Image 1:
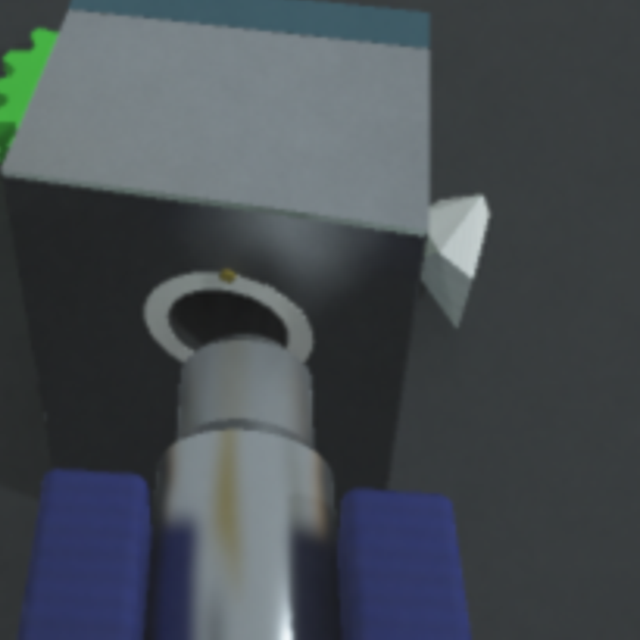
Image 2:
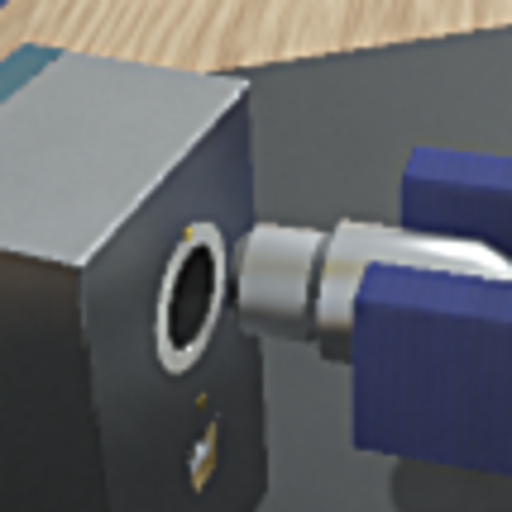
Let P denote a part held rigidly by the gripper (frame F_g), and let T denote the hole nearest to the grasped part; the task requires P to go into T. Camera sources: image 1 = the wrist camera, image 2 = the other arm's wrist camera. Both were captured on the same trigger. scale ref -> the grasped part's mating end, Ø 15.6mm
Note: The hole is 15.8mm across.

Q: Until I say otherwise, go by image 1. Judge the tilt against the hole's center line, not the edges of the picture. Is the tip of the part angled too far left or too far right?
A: Too far left
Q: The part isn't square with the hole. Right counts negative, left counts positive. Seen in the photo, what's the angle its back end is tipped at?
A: -7°
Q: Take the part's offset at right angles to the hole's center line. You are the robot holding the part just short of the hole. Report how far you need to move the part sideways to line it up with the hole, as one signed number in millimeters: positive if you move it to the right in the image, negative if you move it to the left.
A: -2.9 mm
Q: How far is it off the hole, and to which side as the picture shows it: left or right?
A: 2.9 mm to the right
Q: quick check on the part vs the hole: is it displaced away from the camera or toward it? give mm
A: toward the camera, 3.3 mm
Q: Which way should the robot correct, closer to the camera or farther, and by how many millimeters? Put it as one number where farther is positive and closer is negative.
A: +3.3 mm
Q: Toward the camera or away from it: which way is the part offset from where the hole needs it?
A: Toward
